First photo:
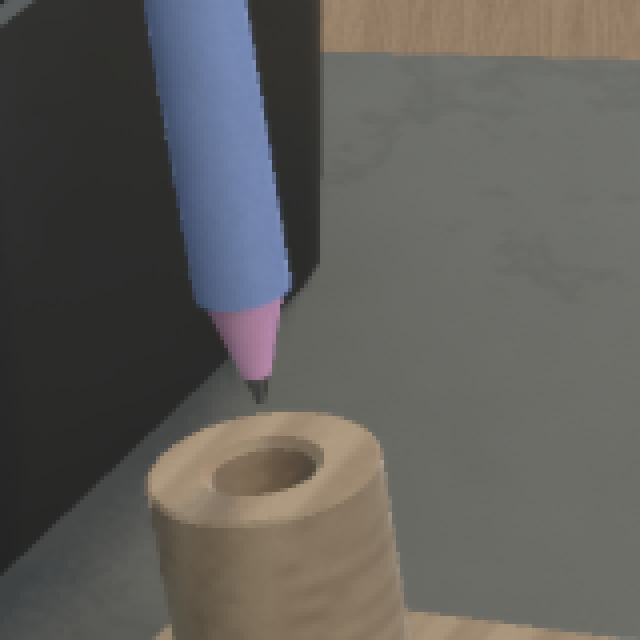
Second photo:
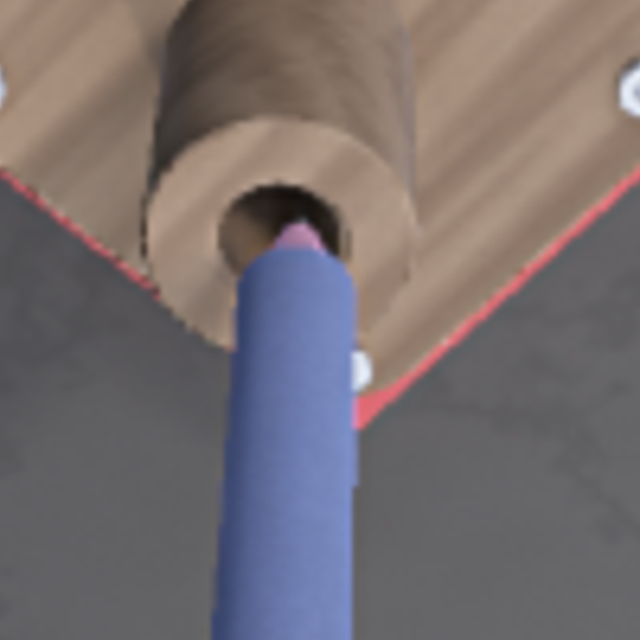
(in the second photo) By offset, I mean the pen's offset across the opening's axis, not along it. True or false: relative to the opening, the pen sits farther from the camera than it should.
False

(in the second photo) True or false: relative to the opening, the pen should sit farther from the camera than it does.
True

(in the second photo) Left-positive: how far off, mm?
-1.4 mm

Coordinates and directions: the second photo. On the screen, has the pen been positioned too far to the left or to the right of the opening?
It has been positioned too far to the right.

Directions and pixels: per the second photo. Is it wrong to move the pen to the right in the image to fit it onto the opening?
Yes
